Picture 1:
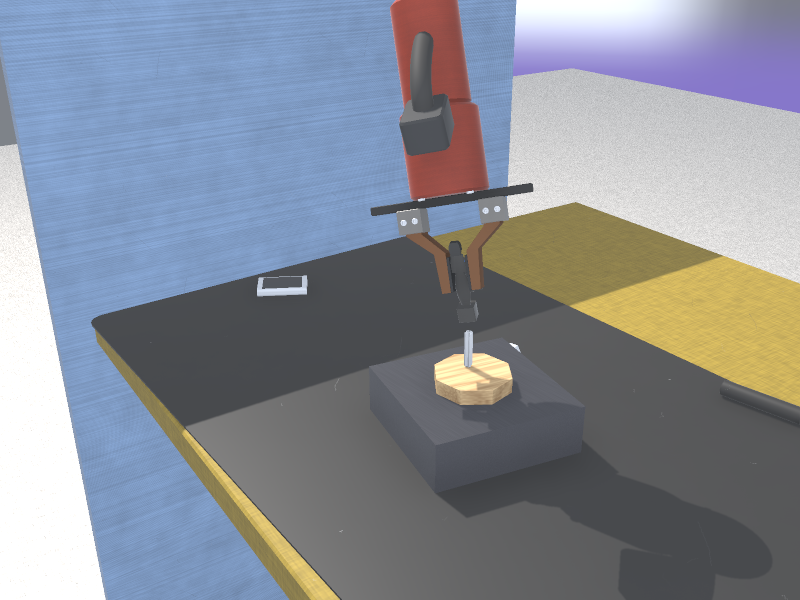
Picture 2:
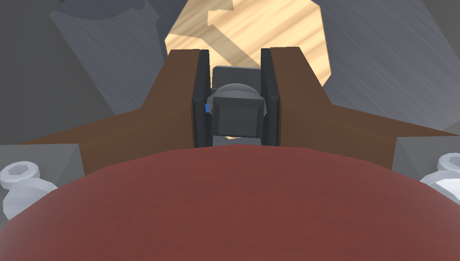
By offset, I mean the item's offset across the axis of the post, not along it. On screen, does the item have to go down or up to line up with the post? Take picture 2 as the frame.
Up

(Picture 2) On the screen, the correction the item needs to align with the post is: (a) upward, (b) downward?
(a) upward

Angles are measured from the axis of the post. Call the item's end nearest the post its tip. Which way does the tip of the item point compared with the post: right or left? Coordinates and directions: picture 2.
Left

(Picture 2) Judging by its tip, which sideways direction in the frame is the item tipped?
Left

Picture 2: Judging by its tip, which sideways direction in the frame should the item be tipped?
Right

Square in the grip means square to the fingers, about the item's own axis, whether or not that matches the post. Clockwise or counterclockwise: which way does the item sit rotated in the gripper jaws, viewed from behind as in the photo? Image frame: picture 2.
Clockwise

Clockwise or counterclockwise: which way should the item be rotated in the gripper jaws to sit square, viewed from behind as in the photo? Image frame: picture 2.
Counterclockwise
